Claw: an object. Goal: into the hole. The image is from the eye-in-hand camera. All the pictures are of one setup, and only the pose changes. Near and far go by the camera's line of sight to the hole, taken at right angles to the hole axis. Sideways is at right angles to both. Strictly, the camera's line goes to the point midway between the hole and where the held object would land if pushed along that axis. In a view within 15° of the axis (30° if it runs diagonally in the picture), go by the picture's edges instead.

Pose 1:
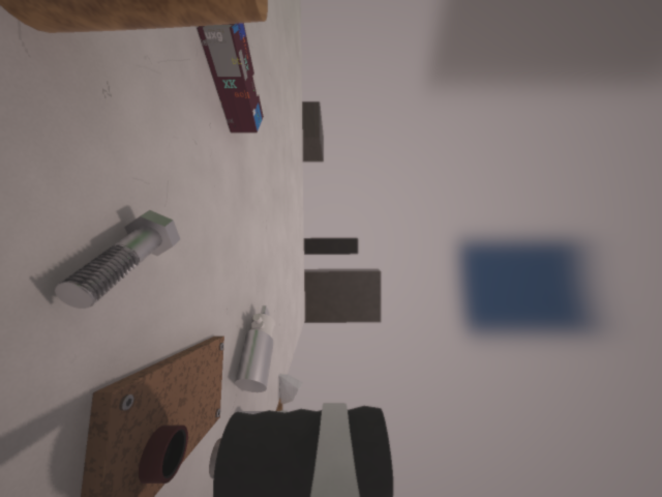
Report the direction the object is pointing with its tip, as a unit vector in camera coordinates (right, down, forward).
[-1.00, 0.05, 0.00]

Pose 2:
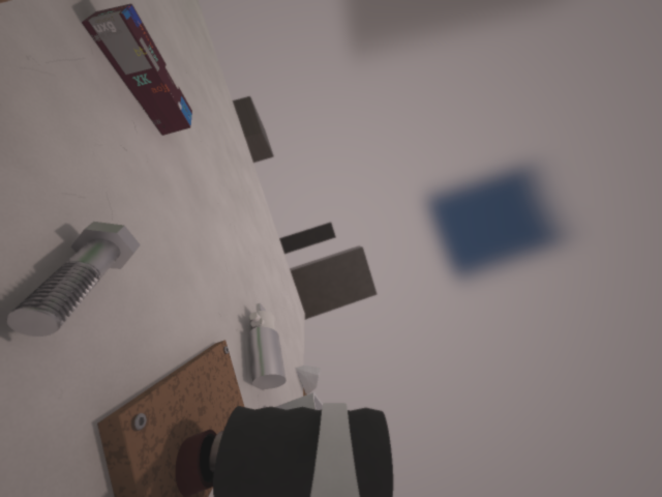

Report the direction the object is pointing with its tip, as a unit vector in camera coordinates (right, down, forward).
[-1.00, -0.01, 0.00]

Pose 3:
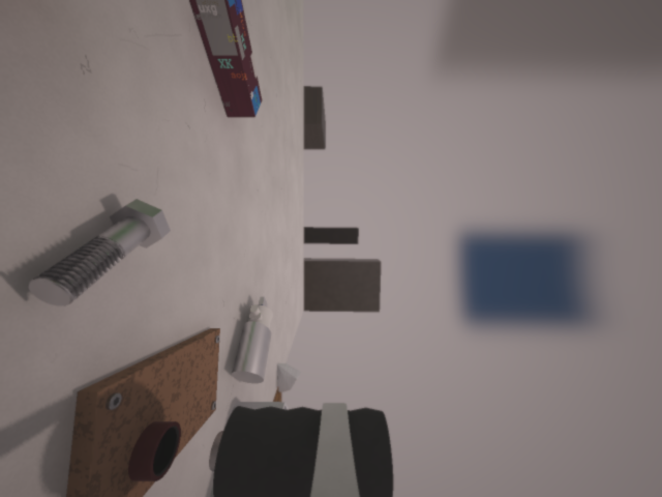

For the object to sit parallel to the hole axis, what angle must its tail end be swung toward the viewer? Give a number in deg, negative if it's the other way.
0.0

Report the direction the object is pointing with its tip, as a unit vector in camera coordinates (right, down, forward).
[-1.00, -0.01, 0.00]

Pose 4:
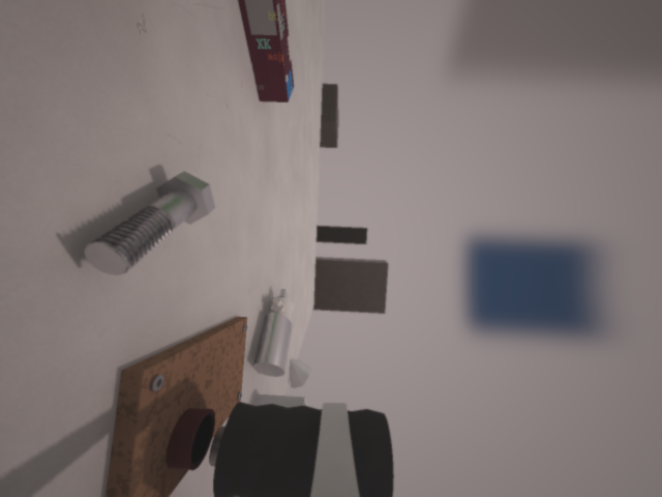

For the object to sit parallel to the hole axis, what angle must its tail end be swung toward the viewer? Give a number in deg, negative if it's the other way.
1.5

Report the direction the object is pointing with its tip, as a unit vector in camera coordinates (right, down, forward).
[-1.00, -0.06, 0.00]
